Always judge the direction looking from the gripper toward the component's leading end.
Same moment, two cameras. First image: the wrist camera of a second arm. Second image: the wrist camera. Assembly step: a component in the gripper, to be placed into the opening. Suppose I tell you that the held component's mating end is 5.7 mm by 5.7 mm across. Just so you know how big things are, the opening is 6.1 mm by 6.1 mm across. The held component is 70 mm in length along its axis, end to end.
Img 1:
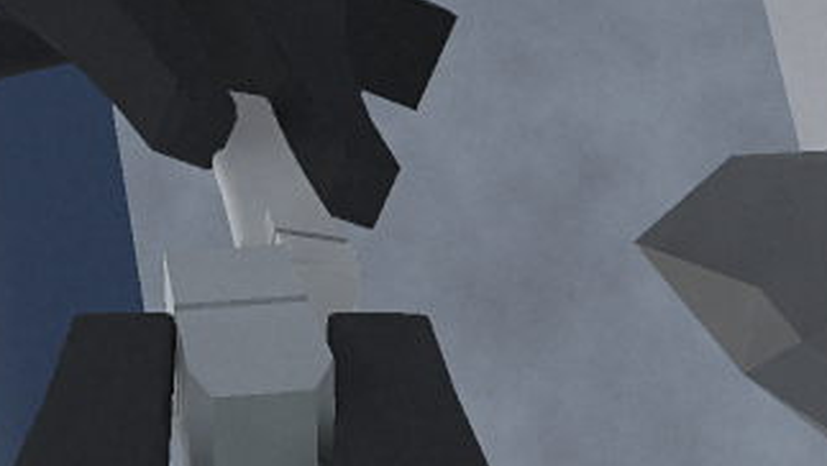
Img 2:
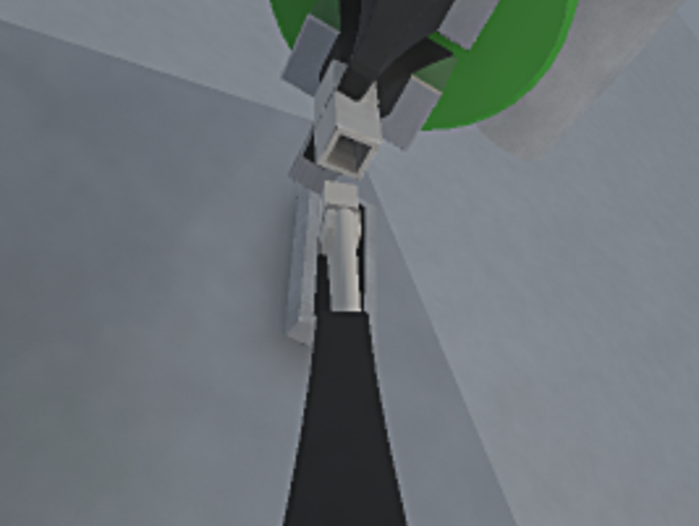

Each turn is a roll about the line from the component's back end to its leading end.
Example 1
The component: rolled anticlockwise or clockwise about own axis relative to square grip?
Clockwise

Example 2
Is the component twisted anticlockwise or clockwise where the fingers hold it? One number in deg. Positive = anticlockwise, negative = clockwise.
-12
